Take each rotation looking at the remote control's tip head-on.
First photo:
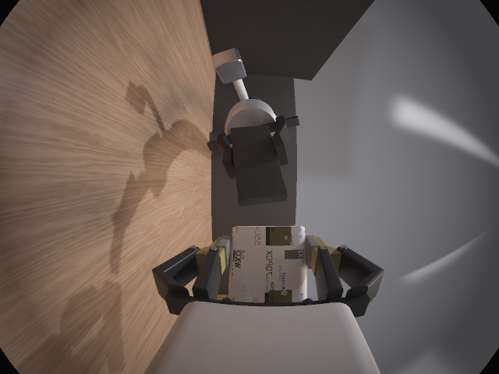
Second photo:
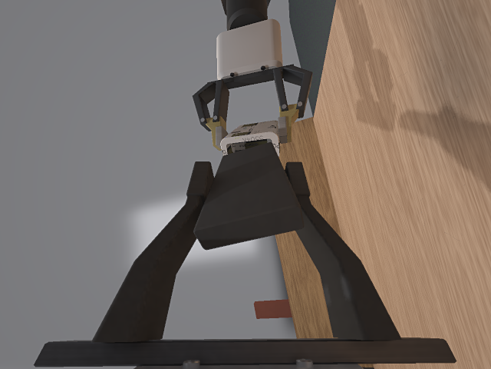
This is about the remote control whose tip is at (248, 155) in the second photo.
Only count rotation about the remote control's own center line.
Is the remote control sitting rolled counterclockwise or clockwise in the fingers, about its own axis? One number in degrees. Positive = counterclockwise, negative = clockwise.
-17
